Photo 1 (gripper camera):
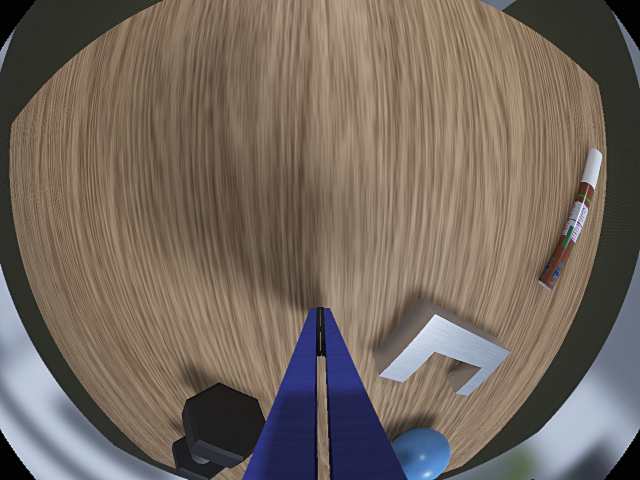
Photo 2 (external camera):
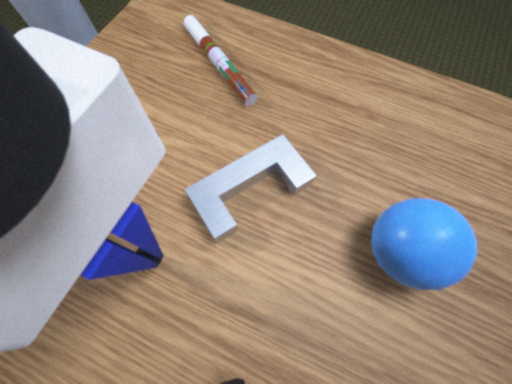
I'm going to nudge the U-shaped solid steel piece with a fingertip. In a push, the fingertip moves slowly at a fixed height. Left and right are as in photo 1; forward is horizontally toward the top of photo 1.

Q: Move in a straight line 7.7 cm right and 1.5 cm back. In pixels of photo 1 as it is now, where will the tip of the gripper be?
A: [439, 326]

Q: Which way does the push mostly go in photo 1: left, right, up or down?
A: right

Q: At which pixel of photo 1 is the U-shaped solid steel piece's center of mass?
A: [456, 350]

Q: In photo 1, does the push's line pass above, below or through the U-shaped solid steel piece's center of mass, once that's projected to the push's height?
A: Above it

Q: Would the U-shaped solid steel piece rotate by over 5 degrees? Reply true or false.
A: true
